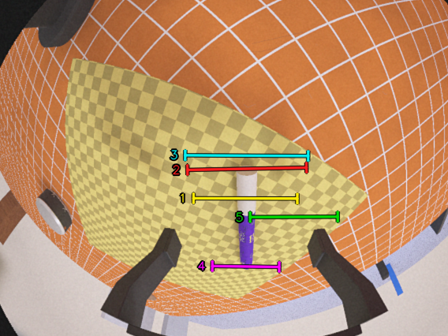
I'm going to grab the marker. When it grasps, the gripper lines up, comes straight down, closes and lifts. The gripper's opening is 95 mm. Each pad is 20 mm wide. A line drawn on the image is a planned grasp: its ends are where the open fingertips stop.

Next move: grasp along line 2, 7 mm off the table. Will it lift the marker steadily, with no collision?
Yes.
